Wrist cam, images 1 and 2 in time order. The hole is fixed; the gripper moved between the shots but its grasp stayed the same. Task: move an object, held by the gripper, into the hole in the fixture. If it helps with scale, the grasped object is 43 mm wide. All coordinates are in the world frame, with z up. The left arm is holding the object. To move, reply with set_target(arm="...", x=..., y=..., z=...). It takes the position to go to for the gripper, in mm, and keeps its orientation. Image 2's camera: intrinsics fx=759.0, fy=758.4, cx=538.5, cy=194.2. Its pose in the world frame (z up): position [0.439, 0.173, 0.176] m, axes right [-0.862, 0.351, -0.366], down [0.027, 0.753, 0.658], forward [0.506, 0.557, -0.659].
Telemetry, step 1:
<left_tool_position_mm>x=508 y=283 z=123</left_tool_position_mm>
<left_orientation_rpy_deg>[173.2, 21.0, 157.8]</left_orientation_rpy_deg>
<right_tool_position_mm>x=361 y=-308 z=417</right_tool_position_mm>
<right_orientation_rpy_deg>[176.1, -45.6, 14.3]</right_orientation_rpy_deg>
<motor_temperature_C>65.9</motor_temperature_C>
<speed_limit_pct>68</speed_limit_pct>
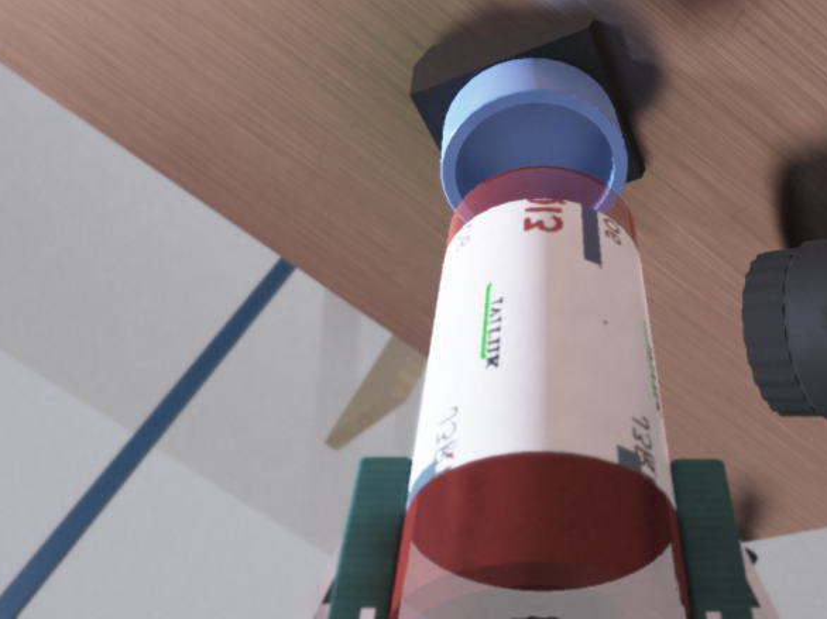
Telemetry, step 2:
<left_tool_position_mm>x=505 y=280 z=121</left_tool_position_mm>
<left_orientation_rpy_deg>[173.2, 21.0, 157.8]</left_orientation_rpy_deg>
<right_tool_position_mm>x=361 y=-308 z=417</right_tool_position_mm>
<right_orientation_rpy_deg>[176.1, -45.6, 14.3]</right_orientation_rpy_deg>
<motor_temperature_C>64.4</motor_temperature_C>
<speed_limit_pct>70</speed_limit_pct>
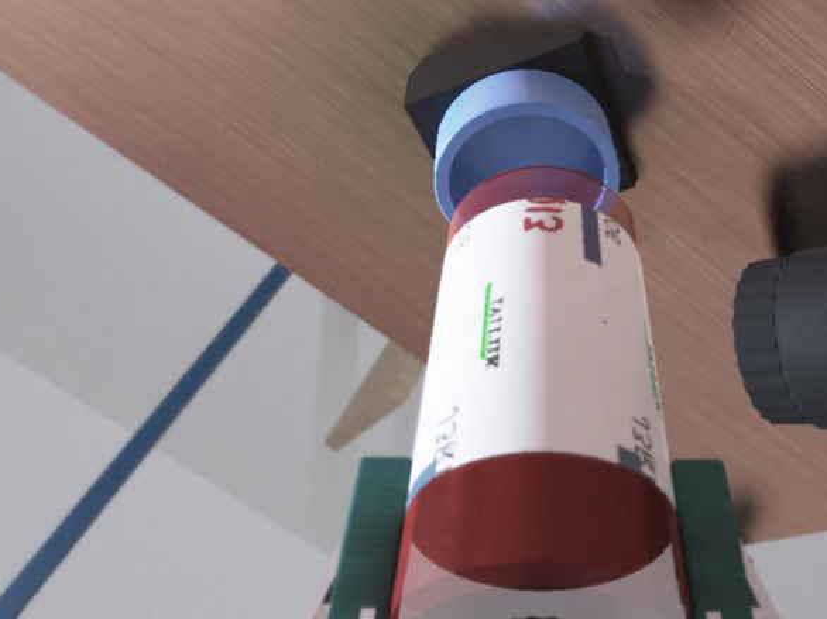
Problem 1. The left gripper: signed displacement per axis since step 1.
x=-3 y=-3 z=-2

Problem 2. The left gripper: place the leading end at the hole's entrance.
set_target(arm="left", x=527, y=290, z=90)

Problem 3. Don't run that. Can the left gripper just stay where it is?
set_target(arm="left", x=505, y=280, z=121)

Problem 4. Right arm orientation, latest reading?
[176.1, -45.6, 14.3]
